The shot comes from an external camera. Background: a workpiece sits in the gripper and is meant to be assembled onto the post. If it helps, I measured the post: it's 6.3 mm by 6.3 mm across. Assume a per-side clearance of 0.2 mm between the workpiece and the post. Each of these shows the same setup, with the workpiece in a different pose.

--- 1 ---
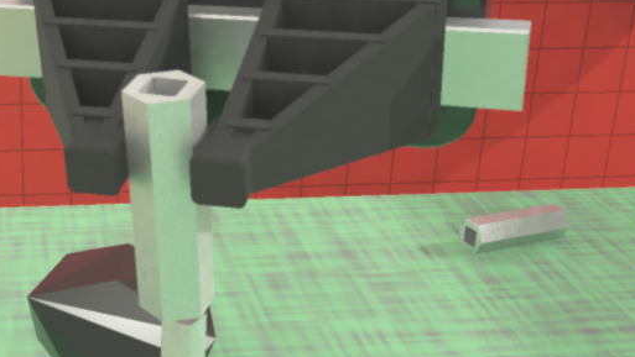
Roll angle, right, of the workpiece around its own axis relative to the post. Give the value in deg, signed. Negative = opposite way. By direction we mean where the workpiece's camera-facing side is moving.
10
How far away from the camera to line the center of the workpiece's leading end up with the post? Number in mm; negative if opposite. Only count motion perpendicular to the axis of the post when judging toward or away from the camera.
2.3
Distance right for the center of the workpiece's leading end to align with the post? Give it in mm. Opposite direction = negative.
1.4
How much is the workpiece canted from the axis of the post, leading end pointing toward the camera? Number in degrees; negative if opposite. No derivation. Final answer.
-7

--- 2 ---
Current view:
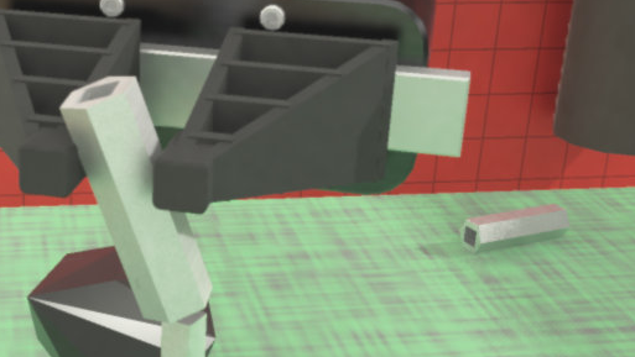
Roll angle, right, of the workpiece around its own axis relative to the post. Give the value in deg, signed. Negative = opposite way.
18
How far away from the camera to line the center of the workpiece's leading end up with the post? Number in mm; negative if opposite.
2.3
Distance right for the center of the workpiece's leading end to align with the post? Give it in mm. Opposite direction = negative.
1.1
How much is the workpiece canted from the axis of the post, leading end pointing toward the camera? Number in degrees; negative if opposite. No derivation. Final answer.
-2

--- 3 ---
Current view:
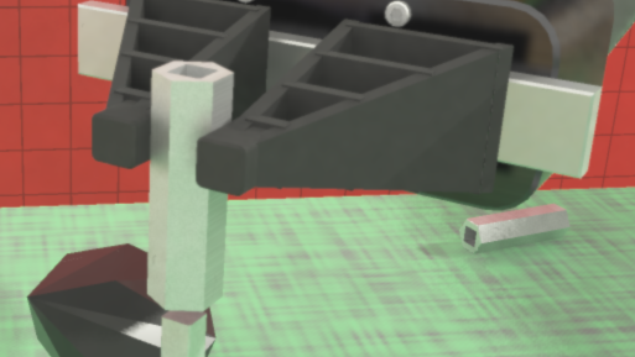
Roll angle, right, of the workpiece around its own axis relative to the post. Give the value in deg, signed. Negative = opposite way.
0
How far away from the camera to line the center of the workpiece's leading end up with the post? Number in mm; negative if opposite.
0.0
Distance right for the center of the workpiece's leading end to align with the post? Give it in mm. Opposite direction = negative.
0.0
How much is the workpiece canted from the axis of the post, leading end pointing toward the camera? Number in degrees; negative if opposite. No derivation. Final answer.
0

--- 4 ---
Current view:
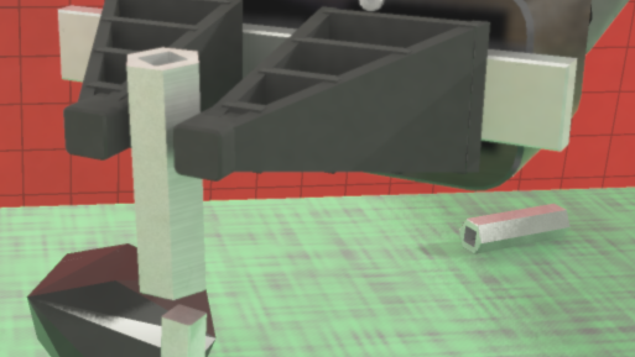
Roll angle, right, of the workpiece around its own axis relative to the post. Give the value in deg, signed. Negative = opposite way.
-27
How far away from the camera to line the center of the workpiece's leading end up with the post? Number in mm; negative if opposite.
-1.4
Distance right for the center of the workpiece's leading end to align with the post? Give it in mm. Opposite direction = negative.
2.3
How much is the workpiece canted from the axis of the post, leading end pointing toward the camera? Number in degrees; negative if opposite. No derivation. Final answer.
-1

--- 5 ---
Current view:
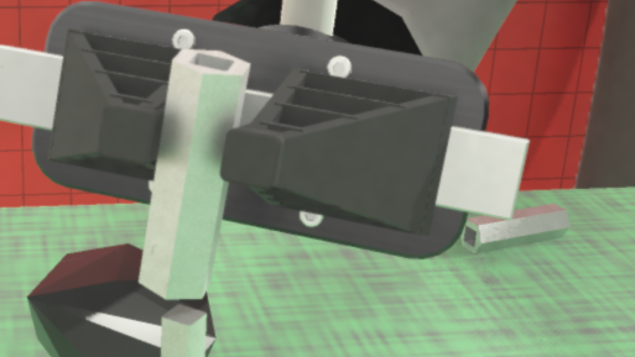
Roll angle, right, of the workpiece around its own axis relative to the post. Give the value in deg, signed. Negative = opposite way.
18
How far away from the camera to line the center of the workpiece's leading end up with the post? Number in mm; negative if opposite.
-0.3
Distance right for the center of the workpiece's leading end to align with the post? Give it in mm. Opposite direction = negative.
2.0
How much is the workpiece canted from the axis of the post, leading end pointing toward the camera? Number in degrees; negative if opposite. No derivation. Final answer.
-3

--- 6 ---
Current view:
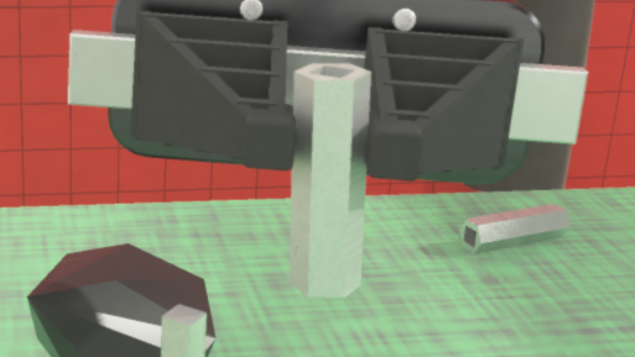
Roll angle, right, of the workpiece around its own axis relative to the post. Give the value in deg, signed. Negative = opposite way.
-3
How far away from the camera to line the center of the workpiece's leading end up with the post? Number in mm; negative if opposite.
-15.6
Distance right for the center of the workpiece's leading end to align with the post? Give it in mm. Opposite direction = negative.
-26.4
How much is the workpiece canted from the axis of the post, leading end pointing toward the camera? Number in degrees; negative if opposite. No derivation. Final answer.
1
